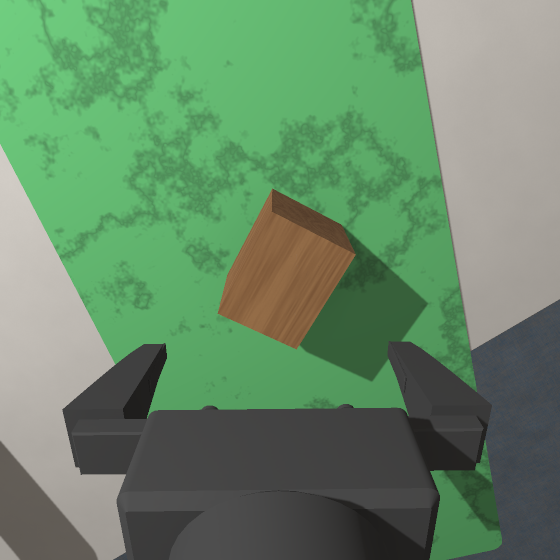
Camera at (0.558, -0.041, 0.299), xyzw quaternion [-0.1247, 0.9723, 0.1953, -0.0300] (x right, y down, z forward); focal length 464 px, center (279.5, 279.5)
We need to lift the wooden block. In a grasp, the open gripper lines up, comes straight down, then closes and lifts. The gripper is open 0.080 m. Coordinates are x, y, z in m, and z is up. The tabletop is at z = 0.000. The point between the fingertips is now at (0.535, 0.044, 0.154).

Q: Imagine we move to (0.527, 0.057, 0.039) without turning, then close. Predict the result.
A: It's held firmly, and lifts cleanly.

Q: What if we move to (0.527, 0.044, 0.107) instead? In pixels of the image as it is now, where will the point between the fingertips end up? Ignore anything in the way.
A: (293, 298)

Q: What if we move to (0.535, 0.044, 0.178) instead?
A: (277, 388)
